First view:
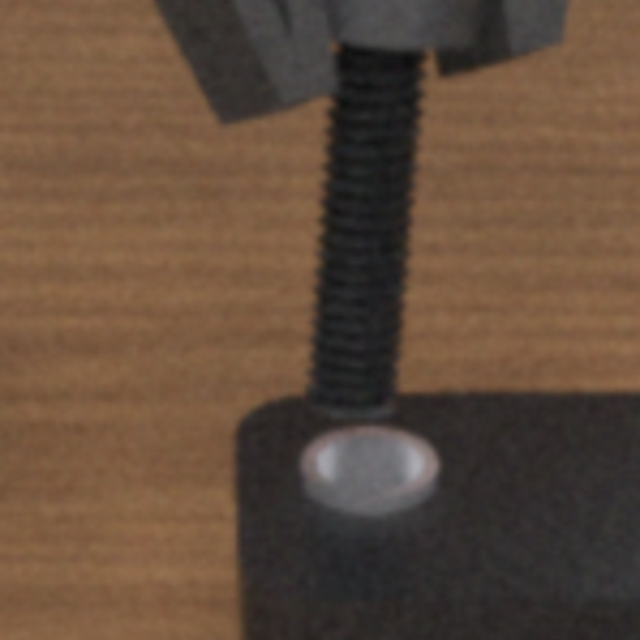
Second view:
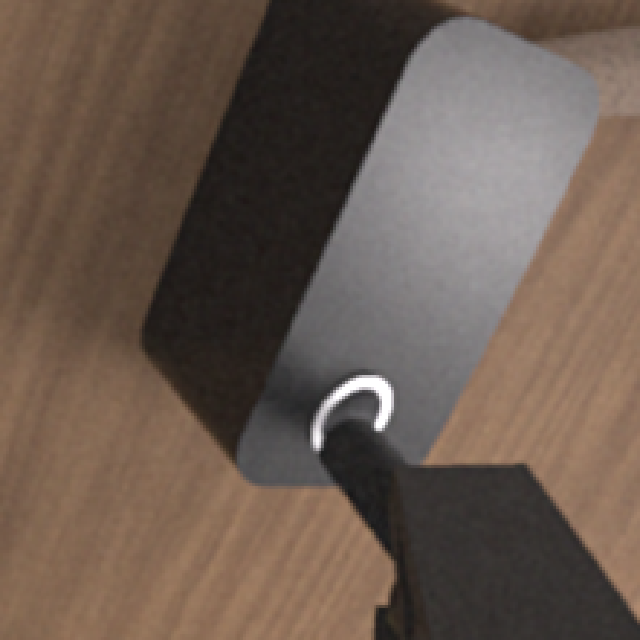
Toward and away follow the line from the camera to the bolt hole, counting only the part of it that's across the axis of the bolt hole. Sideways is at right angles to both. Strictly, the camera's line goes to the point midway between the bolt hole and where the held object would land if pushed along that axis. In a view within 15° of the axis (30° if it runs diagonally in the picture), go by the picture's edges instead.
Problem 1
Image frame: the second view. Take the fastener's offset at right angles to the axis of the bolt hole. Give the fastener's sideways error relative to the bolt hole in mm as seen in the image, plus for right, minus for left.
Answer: -2.6 mm

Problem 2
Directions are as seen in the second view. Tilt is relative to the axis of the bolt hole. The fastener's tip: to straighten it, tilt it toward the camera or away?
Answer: Toward, by 14°.

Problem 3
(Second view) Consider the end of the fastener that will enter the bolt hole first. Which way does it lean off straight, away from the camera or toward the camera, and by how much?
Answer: Away from the camera, 14°

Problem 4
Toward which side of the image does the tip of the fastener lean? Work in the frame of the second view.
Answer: Right

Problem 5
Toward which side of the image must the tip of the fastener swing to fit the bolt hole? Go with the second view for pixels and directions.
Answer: Left

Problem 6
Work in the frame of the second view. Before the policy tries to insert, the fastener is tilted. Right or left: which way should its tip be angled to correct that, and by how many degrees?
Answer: Left, 3 degrees
